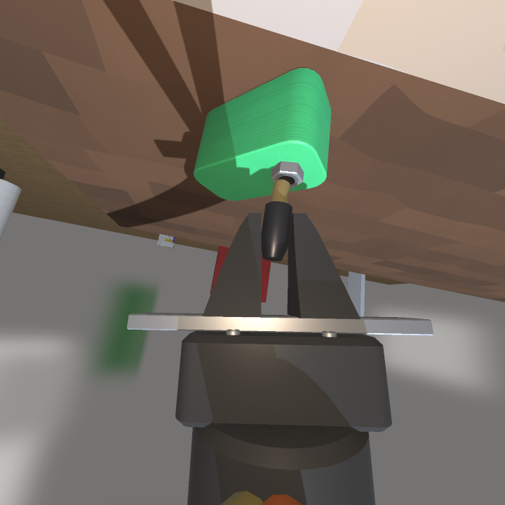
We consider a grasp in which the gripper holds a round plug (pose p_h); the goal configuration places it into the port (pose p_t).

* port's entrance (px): (286, 180)
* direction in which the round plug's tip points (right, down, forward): [0.14, -0.96, 0.23]
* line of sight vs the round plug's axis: 58 degrees
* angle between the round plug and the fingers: 7 degrees
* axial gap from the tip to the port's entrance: 3 mm
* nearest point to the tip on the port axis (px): (285, 186)
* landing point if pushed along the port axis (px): (282, 176)

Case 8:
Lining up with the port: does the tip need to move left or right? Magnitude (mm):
right, 2 mm

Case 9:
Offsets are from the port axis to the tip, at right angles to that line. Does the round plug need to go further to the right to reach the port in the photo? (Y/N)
Y

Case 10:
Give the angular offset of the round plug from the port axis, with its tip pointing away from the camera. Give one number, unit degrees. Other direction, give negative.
0

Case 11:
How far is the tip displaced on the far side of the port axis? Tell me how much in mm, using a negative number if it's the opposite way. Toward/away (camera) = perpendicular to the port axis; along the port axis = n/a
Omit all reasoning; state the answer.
-3
